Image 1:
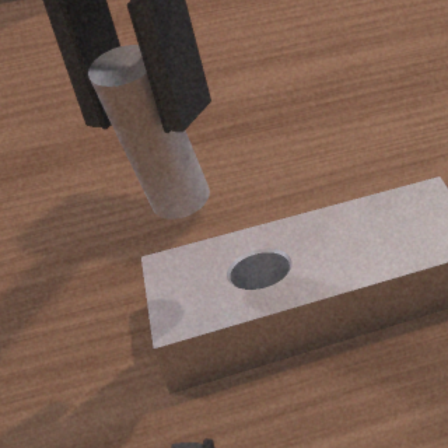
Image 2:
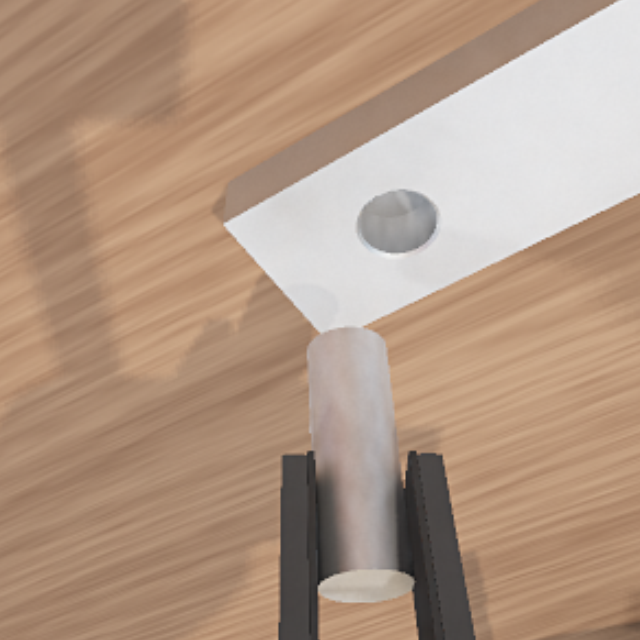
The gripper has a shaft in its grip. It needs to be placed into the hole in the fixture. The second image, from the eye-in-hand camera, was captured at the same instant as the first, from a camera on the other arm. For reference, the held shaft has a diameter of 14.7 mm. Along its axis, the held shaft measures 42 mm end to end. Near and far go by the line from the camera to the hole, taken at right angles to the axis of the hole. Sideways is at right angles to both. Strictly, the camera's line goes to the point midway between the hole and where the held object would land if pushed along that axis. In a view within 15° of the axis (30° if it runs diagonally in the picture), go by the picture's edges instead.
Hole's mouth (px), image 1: (259, 268)
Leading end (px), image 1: (180, 197)
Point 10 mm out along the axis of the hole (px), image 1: (252, 239)
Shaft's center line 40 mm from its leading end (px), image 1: (125, 73)
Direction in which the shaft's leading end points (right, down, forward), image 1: [0.10, 0.70, 0.70]
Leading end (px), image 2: (346, 350)
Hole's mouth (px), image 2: (398, 225)
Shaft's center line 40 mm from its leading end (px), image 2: (365, 570)
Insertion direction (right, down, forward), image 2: [-0.01, -0.60, 0.80]
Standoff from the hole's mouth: 28 mm
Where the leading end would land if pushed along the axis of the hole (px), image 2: (339, 256)
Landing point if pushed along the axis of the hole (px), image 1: (206, 283)

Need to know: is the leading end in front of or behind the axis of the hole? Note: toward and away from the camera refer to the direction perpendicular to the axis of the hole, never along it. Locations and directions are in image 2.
Behind

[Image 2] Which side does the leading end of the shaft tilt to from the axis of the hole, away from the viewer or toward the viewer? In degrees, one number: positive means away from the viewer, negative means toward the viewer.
-11

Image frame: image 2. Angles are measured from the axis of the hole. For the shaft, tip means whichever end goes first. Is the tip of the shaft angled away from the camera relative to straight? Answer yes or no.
no
